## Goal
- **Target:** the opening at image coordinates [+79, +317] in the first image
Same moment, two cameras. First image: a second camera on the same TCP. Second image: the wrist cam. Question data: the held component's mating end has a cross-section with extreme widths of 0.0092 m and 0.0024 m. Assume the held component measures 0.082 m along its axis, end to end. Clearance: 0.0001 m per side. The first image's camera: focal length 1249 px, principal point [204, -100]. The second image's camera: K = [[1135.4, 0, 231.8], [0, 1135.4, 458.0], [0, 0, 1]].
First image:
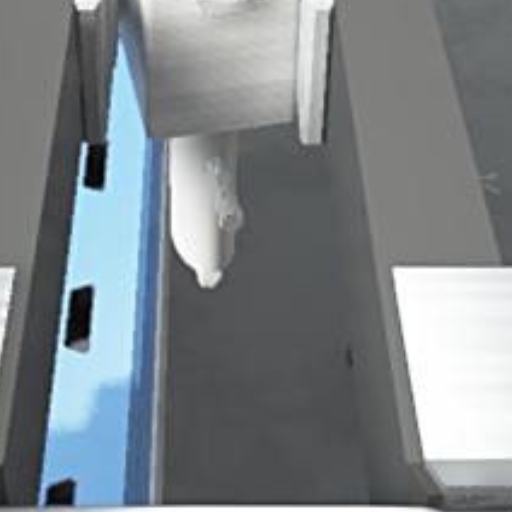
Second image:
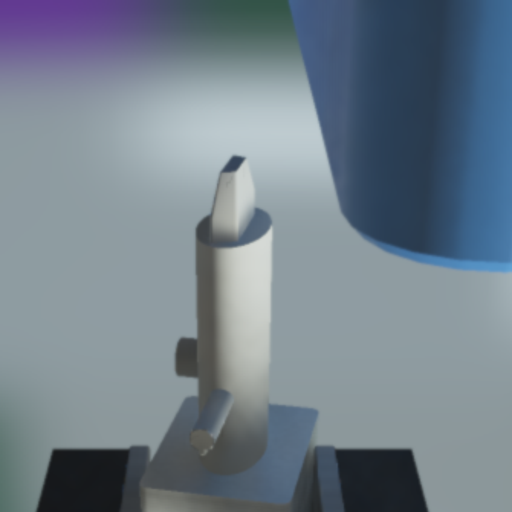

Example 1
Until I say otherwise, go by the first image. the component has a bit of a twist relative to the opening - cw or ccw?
ccw
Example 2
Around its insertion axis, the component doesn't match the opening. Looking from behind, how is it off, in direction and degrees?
Counter-clockwise by 12°
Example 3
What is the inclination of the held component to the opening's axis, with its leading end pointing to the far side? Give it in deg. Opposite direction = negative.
0
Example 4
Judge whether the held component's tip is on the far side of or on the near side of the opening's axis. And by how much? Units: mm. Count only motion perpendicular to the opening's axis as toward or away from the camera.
1.9 mm to the far side
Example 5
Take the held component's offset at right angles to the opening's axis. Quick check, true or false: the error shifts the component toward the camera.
False
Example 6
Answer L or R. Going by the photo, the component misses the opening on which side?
R
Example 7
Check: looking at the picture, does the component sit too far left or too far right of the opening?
Too far right
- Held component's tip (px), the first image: [202, 269]
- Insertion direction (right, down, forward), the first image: [0.00, 0.86, 0.52]
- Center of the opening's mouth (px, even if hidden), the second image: [399, 121]
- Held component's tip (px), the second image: [234, 164]
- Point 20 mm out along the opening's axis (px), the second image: [383, 339]
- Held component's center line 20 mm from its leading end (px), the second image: [233, 368]
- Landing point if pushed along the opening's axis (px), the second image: [234, 112]
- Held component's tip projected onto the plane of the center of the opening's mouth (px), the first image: [202, 297]
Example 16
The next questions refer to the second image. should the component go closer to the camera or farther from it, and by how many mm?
closer to the camera, 1.9 mm
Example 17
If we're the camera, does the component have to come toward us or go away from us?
toward us
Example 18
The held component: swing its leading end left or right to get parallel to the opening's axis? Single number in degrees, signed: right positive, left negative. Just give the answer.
0
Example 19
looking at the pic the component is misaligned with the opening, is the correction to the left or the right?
to the right
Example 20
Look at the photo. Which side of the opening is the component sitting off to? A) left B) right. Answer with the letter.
A
